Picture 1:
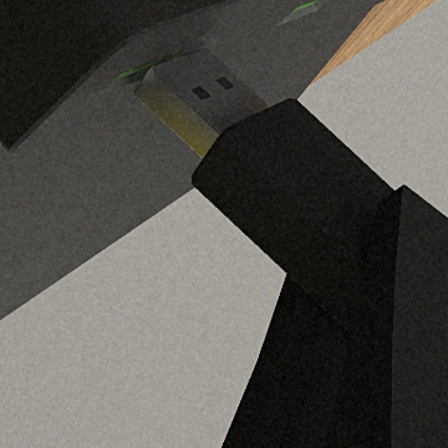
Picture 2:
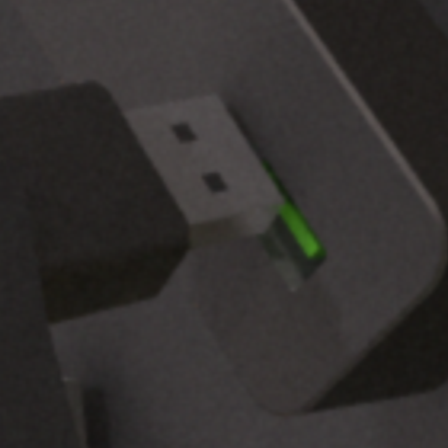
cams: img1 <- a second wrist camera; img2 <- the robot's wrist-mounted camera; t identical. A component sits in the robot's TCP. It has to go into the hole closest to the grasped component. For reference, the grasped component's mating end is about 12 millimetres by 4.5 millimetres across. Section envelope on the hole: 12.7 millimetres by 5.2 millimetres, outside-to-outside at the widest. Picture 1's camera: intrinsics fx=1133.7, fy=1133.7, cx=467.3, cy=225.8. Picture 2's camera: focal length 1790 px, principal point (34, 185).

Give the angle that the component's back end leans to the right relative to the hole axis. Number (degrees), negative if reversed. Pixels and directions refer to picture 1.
10

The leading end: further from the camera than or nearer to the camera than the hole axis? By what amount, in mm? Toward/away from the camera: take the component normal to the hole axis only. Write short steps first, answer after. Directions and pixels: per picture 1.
Picture 1: leading end at (170, 69), hole at (143, 71)
Picture 2: leading end at (241, 162), hole at (272, 215)
Let g be the gap along the axis, d the offset away from picture 1's camera, and s the offset to the right in picture 1
s ≈ 2.6 mm
In picture 1 it looks 1.5 mm out along the axis: 0.98 g + 0.19 d = 1.5
In picture 2 it looks -4.6 mm across the axis (down is positive): -1.0 d - 0.02 s = -4.6
Solving: g = 0.6 mm, d = 4.5 mm
=> 4.5 mm further

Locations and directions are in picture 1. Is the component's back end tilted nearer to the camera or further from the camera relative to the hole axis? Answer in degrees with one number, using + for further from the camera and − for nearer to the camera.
-8

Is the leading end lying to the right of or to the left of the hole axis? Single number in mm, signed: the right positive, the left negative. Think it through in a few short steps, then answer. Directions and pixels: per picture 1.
Leading end at (170, 69), hole at (143, 71)
Gap along the axis ≈ 0.7 mm
Pushed straight in, it lands at (166, 64)
Its miss has a component of 22.6 px to the right
Scale that way ≈ 8.55 px/mm
Offset = 22.6 / 8.55 = 2.6 mm
=> 2.6

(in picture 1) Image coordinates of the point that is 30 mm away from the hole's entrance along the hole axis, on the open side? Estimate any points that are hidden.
(299, 278)

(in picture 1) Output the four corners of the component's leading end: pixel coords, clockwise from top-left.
(148, 66), (206, 46), (189, 72), (131, 94)

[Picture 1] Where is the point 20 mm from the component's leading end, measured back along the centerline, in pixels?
(290, 182)

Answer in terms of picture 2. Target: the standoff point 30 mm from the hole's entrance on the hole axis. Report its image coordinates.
(3, 231)

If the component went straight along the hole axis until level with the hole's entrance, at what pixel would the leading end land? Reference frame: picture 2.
(246, 162)

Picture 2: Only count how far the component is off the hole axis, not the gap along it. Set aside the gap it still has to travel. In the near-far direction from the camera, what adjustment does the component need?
Move it nearer the camera.

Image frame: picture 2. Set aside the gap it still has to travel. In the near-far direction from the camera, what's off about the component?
It's too far from the camera.

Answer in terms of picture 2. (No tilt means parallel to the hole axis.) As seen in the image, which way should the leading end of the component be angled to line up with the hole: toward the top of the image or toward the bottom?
bottom
